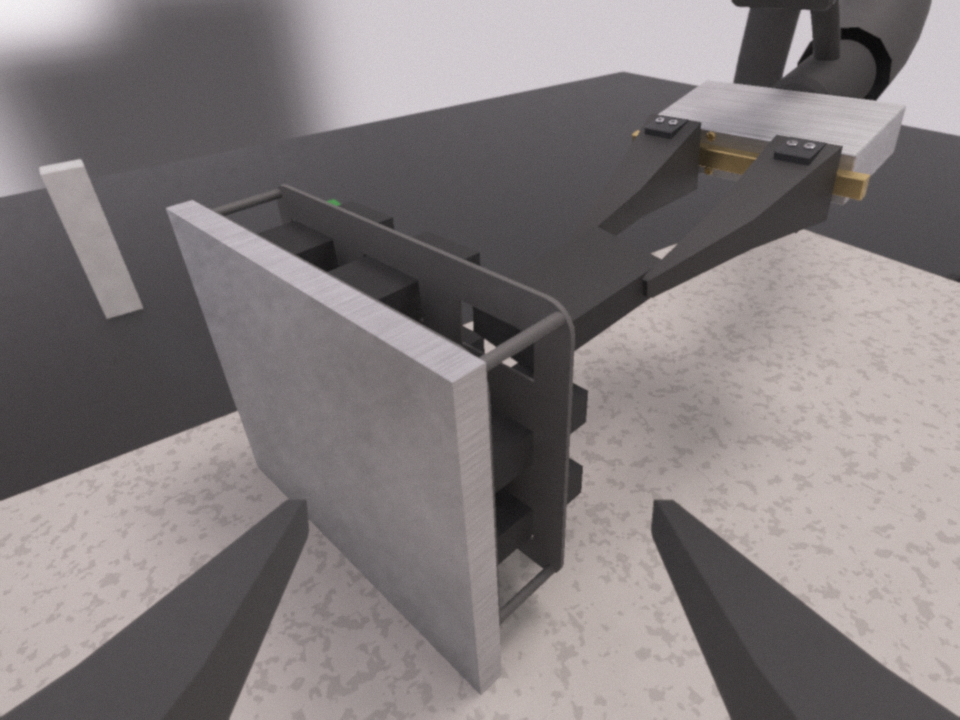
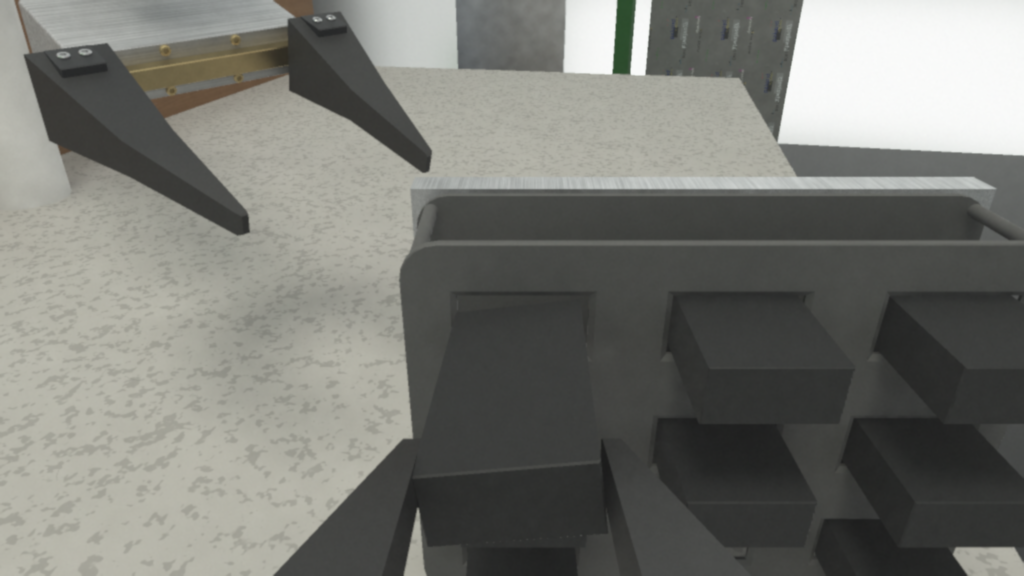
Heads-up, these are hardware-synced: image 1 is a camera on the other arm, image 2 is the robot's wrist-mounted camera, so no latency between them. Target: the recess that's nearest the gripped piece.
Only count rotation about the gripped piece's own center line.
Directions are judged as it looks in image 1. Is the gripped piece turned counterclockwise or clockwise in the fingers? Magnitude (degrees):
Clockwise, 7.7 deg

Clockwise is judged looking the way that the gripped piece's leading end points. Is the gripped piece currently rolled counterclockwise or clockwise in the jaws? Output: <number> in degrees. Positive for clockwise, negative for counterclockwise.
-7.7

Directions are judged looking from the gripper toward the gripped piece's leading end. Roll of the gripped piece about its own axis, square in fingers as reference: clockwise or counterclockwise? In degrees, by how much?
Counterclockwise, 7.7 deg
